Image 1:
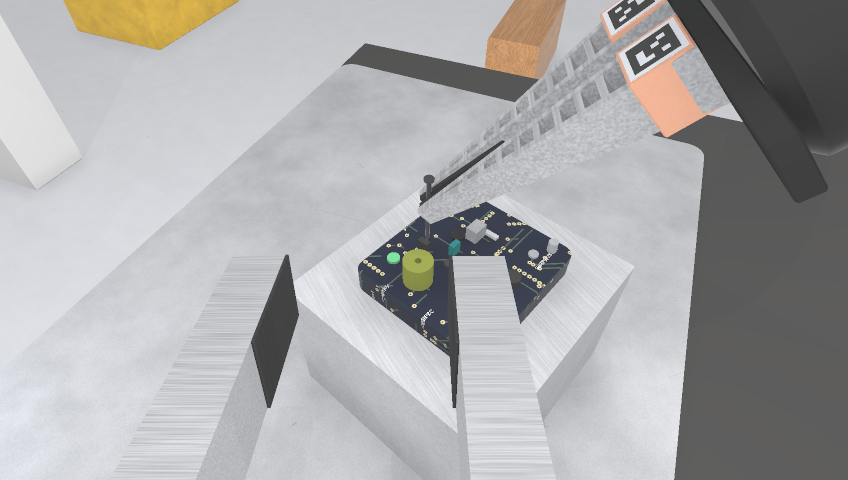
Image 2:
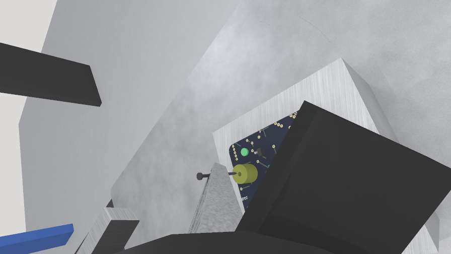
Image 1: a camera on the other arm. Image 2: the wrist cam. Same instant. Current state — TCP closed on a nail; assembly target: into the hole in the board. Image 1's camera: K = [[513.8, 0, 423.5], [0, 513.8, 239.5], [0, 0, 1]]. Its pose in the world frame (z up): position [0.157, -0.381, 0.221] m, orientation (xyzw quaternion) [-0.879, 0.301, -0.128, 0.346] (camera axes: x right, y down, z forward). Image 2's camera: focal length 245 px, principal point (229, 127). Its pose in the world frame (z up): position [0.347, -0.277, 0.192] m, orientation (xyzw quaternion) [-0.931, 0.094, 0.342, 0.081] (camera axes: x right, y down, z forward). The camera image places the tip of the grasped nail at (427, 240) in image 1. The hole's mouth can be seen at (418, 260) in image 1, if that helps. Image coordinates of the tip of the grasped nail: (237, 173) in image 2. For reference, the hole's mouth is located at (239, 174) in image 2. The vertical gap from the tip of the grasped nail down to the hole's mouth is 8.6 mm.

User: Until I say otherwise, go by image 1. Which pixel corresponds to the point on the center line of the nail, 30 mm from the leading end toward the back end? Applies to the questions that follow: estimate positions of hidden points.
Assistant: (428, 183)

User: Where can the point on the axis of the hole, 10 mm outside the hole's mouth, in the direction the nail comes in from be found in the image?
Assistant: (418, 244)

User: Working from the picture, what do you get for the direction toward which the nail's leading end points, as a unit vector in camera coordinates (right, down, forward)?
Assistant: [-0.02, 0.69, 0.73]

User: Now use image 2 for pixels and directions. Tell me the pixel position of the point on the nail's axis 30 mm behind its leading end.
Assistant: (202, 176)

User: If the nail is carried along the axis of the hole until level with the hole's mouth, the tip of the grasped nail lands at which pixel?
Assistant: (245, 172)

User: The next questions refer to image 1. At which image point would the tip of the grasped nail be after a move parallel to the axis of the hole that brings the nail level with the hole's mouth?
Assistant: (426, 254)

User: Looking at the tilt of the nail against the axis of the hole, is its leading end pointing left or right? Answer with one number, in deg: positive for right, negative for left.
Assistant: 0

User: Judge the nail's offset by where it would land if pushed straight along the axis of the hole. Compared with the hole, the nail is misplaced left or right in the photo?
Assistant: Right

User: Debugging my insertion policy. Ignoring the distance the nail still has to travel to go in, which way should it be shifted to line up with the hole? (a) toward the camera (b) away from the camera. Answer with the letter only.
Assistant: a
